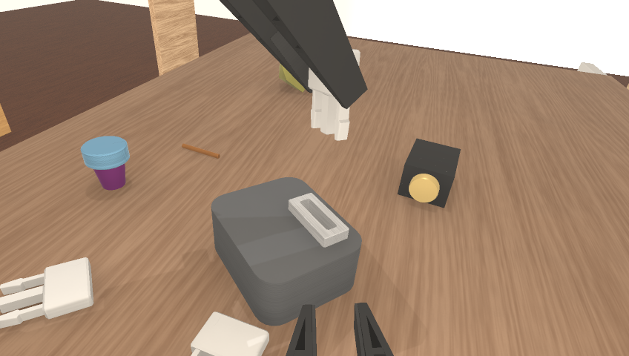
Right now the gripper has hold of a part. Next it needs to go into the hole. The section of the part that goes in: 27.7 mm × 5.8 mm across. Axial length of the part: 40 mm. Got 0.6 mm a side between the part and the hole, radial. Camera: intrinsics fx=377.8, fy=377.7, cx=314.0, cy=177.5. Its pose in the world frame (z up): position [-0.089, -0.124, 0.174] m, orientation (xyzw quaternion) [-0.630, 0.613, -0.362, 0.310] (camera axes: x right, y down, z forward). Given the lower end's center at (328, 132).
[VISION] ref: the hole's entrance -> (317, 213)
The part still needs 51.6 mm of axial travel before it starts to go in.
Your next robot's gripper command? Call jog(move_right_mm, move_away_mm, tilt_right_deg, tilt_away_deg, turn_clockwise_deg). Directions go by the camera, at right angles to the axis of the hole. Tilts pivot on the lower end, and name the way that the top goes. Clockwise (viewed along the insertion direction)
jog(-1.1, 0.9, 2, -10, -4)
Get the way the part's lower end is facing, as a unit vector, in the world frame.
[-0.18, -0.02, -0.98]
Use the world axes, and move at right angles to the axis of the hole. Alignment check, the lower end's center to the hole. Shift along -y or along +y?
+y
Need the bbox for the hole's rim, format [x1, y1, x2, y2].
[299, 198, 337, 230]
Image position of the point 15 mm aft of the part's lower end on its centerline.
(330, 102)
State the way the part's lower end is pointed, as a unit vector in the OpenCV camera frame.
[-0.05, 0.92, 0.39]
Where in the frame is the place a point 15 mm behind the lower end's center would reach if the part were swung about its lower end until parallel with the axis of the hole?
(331, 104)
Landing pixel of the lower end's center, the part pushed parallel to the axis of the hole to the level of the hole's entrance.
(319, 214)
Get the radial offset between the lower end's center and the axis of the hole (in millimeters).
1.4 mm
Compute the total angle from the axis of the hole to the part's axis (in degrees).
10.3°
